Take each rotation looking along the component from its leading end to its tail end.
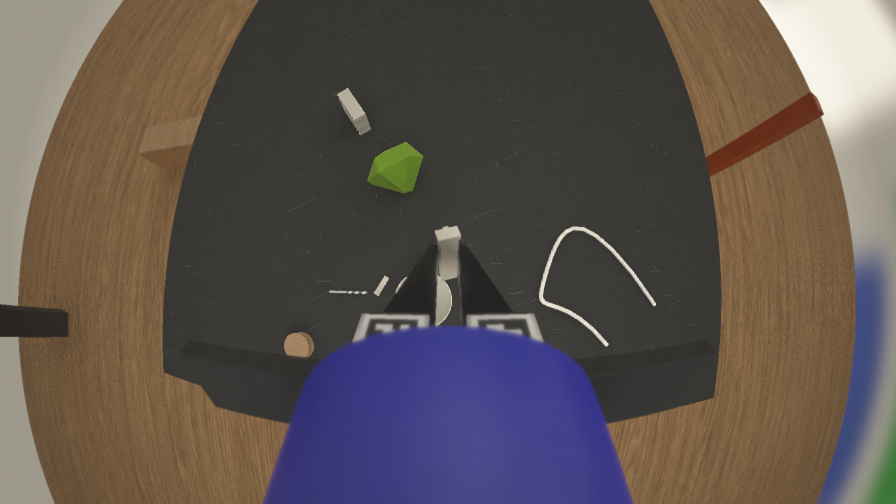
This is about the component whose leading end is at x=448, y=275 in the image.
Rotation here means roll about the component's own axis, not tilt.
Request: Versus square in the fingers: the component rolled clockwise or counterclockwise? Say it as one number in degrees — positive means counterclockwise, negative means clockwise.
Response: -16.5
